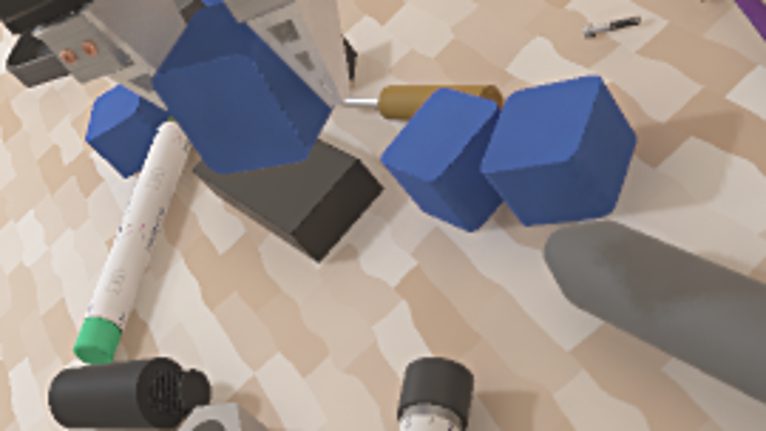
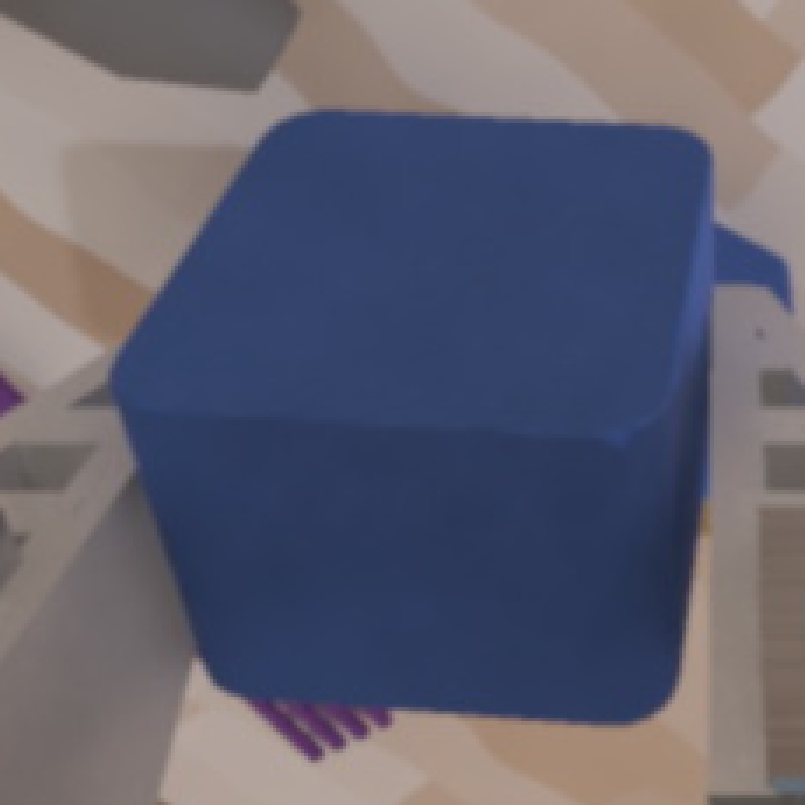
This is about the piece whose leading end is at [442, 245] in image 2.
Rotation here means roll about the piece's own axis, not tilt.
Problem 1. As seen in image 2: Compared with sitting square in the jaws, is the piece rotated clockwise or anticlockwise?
clockwise
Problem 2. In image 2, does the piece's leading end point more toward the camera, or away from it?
toward
